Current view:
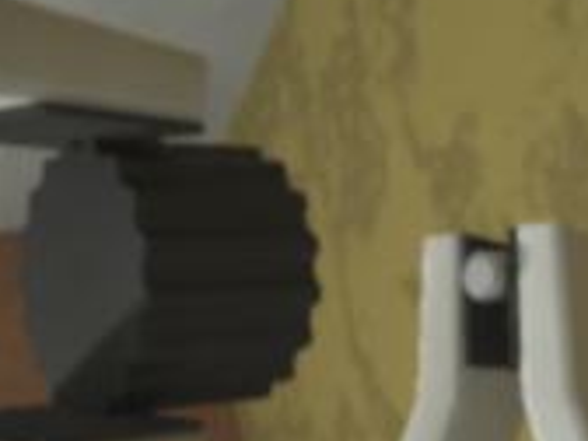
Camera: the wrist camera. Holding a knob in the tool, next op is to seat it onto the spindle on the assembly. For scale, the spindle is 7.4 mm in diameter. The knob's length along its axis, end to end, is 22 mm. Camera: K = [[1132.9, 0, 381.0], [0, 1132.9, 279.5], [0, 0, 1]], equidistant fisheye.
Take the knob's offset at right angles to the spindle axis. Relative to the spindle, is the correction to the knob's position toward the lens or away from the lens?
Toward the lens

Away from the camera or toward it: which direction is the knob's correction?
Toward the camera.

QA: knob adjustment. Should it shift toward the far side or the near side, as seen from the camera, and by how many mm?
Near side, 1.5 mm

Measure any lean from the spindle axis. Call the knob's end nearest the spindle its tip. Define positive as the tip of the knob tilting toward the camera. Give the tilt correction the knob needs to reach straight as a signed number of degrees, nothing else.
-12
